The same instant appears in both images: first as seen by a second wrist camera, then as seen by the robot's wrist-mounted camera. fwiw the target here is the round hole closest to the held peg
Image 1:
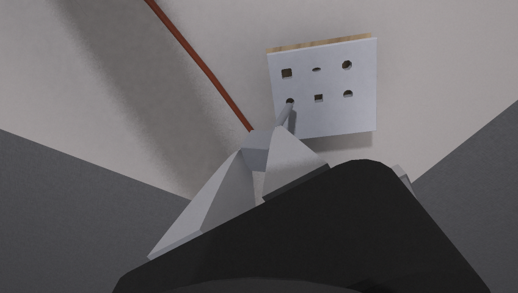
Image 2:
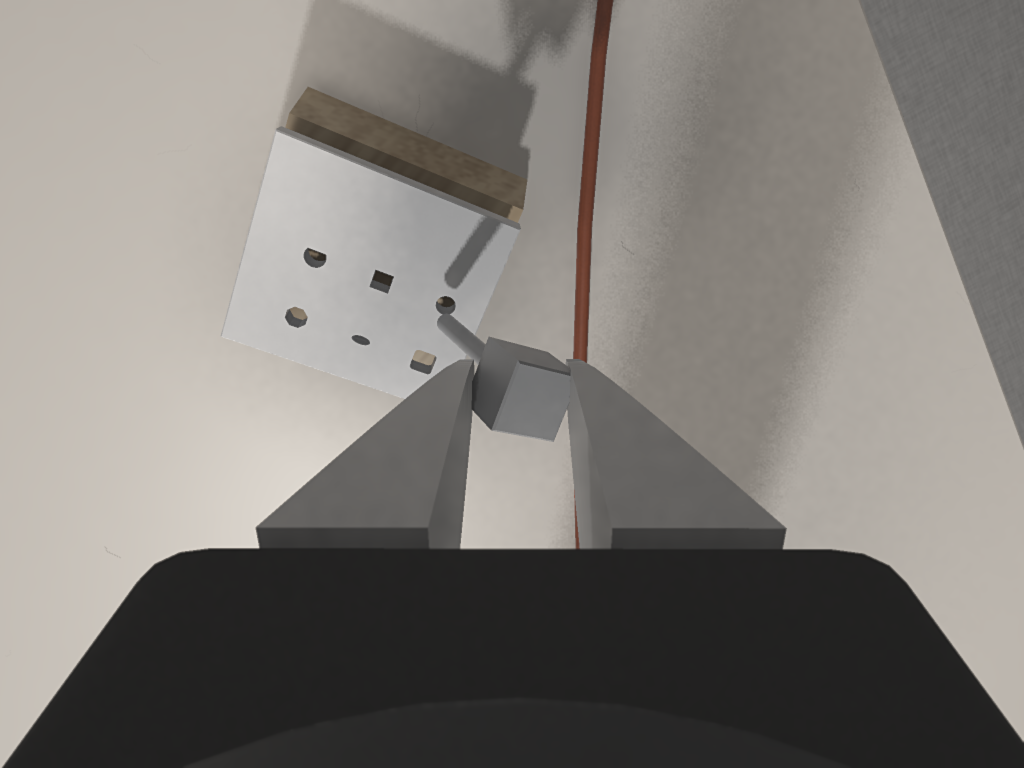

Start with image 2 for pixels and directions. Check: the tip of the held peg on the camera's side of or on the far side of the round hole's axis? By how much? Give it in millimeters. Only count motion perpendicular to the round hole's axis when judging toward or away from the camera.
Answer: far side, 0.9 mm

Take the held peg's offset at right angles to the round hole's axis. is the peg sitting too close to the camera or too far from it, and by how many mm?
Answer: too far from the camera, 0.9 mm

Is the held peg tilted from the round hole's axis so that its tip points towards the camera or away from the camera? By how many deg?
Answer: away, 5 degrees

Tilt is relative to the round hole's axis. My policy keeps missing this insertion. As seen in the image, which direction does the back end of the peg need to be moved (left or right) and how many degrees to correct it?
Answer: Left, 21 degrees
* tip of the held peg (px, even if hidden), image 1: (289, 105)
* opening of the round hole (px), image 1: (290, 102)
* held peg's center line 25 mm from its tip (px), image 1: (277, 126)
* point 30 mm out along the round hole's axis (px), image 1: (291, 116)
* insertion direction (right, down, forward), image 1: [0.08, -0.42, 0.90]
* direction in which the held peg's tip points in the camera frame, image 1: [0.37, -0.59, 0.72]
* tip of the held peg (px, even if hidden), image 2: (444, 321)
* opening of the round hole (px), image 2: (445, 305)
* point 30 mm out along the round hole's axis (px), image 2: (441, 346)
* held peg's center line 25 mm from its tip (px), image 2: (479, 352)
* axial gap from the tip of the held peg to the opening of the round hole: 10.5 mm
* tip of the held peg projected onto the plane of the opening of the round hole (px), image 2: (446, 308)
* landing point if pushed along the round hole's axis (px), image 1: (289, 101)
